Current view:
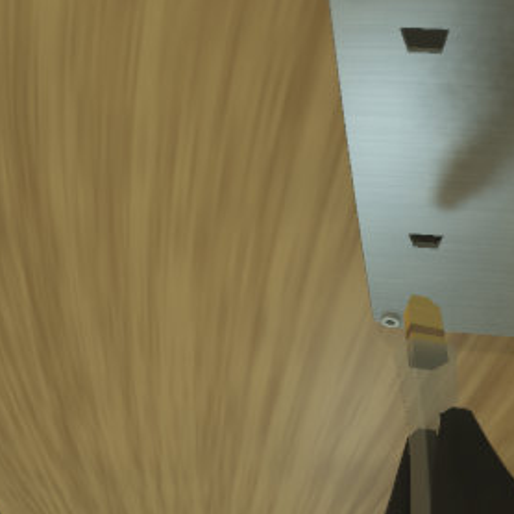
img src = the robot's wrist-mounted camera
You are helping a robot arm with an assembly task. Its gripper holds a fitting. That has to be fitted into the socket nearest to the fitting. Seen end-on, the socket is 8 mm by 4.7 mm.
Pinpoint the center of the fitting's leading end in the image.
(417,298)

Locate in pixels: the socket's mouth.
(425,241)

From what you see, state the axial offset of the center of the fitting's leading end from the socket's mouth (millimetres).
15.9

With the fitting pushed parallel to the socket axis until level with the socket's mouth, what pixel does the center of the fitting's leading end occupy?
(425,241)

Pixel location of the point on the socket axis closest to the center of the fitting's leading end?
(418,299)

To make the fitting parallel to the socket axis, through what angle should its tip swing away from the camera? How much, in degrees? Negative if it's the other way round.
-1

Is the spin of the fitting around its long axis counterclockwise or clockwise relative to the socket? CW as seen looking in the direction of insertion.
Clockwise

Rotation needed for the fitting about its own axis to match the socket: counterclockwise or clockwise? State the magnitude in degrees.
29° counterclockwise

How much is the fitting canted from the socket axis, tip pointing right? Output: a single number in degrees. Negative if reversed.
-12

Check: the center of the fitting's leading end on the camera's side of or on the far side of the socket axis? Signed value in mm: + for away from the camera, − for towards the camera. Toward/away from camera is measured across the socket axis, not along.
-0.1

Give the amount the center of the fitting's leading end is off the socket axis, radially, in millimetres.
0.1
